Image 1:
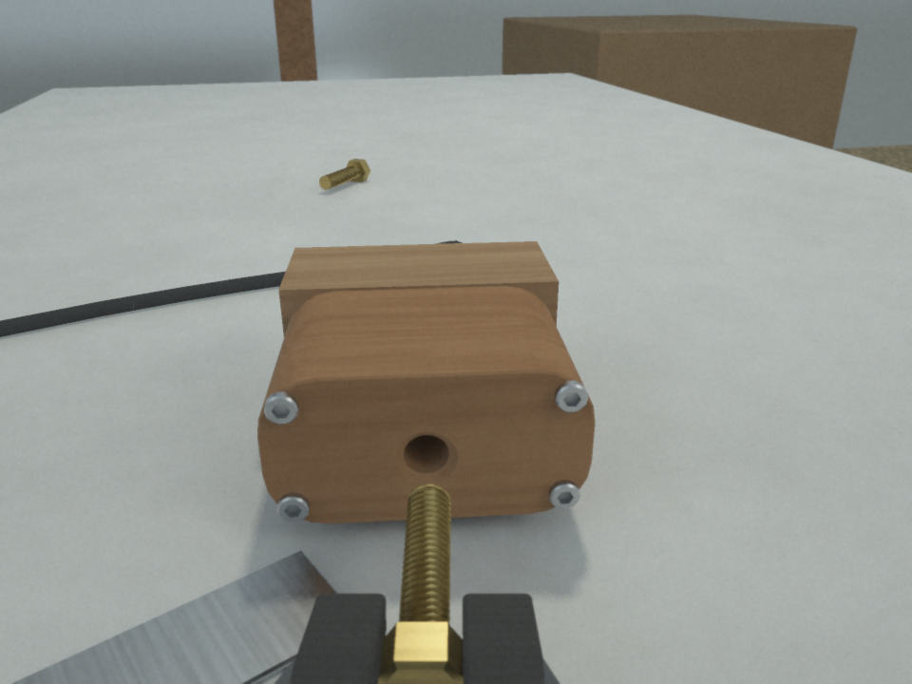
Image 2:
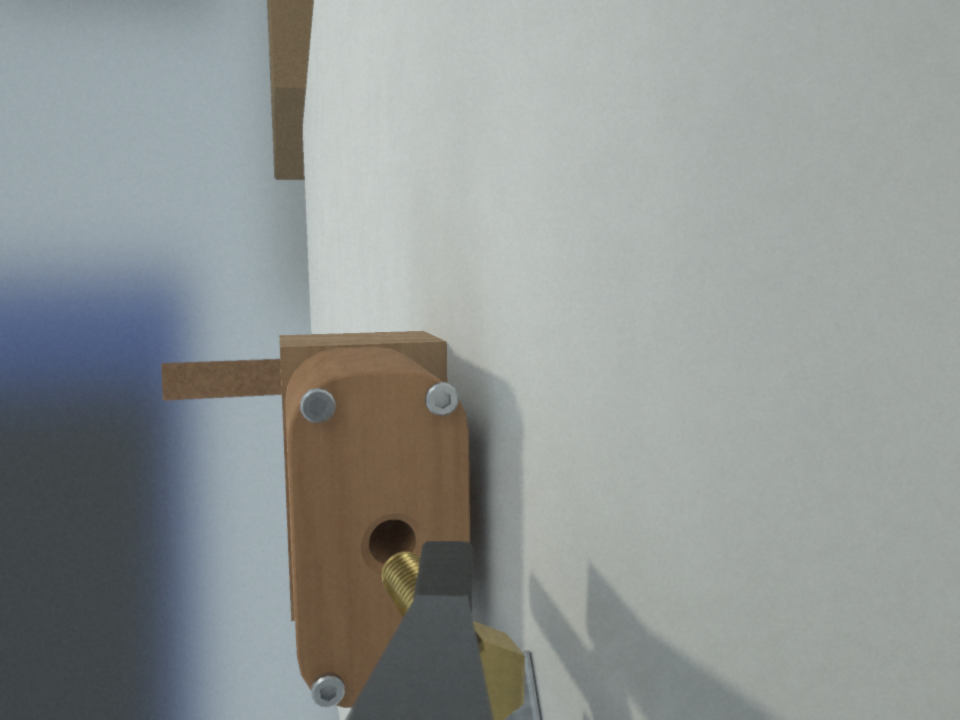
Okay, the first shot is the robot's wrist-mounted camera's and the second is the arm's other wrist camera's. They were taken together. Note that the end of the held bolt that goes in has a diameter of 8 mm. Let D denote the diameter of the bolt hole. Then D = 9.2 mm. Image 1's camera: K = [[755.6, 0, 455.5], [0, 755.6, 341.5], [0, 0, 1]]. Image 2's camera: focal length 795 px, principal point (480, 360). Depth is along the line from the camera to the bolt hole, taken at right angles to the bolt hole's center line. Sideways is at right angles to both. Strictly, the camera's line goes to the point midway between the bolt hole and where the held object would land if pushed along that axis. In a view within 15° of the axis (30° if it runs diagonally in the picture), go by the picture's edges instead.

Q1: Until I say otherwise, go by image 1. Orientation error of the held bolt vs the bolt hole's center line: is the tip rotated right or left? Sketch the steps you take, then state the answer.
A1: Tip at (429, 499)
30 mm back along its center line: (423, 644)
If it were straight, that would be at (437, 625)
The difference has a component of 15.4 px left
At about 6.81 px/mm, that's 15.4 / 6.81 = 2.3 mm
Its rear end leans asin(2.3 / 30) = 4° that way, so its tip points right
Answer: Right

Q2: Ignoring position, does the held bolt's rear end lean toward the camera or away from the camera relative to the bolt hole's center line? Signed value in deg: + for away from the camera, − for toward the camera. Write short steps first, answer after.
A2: Tip at (429, 499)
30 mm back along its center line: (423, 644)
If it were straight, that would be at (437, 625)
The difference has a component of 19.5 px away from the camera
At about 5.01 px/mm, that's 19.5 / 5.01 = 3.9 mm
Its rear end leans asin(3.9 / 30) = 7° that way, so its tip points toward the camera
Answer: 7
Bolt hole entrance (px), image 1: (426, 459)
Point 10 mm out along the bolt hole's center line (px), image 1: (428, 489)
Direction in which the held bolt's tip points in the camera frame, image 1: [0.00, -0.54, 0.84]
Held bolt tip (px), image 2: (402, 571)
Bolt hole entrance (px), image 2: (393, 545)
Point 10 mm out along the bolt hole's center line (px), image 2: (401, 564)
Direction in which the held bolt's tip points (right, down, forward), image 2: [-0.37, -0.18, 0.91]
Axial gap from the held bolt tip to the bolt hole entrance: 13.5 mm
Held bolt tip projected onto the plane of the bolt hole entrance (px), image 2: (391, 545)
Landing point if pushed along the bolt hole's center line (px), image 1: (426, 457)

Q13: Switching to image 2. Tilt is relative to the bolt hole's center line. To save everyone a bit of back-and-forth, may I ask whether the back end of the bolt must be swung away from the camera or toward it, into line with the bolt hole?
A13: Toward

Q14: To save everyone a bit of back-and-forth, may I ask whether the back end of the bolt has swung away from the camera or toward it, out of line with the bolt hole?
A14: Away
